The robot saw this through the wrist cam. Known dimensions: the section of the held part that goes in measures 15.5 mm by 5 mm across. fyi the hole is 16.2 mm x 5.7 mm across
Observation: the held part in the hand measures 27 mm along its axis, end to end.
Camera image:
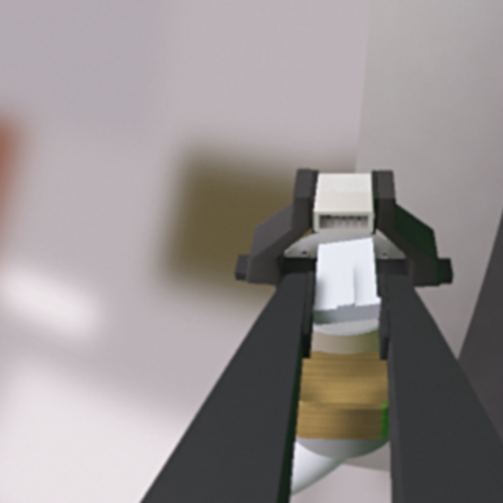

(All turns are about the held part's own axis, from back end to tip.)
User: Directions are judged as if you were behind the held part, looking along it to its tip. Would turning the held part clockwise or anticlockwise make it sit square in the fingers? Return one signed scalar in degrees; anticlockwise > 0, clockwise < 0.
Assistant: -10

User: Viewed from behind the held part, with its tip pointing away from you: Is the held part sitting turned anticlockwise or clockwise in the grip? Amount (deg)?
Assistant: Anticlockwise, 10°

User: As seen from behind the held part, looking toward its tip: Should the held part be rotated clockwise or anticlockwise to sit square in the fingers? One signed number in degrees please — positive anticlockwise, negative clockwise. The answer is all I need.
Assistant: -10

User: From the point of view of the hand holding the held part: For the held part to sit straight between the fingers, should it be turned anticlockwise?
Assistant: No

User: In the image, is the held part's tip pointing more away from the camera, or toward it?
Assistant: Away
